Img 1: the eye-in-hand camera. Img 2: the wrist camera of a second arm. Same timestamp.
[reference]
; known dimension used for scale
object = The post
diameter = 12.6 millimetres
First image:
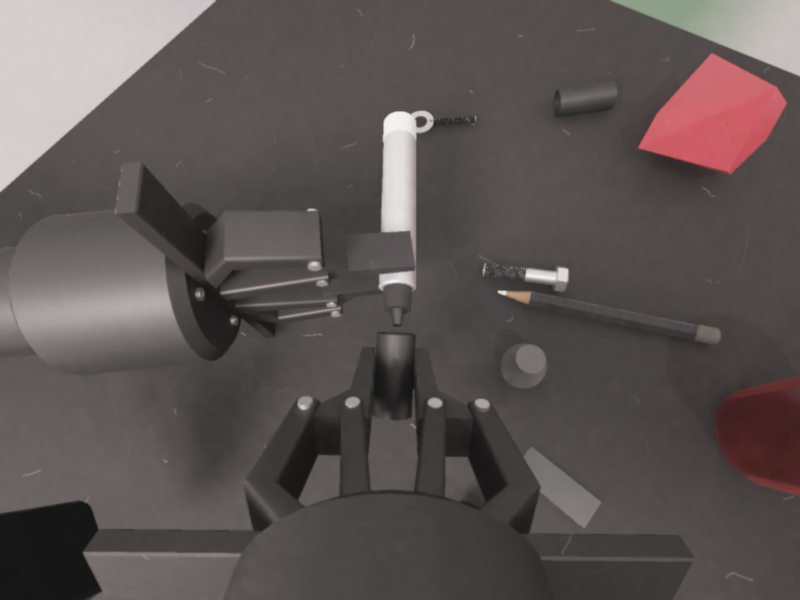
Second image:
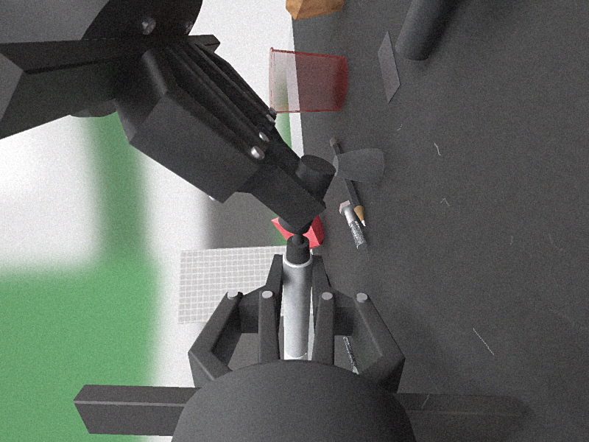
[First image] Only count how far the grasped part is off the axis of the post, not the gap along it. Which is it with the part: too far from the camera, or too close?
Too close to the camera, 2.4 mm.
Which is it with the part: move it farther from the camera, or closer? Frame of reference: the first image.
Move it farther from the camera, 2.4 mm.
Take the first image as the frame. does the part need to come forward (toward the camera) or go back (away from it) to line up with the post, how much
back, 2.4 mm
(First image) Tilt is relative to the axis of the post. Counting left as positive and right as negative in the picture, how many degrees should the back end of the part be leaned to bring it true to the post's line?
-2°
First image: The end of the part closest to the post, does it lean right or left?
It leans right.
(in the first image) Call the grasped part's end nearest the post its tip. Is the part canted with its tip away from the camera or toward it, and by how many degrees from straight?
Tip toward the camera, 18°
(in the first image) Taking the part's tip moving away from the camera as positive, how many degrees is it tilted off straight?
-18°
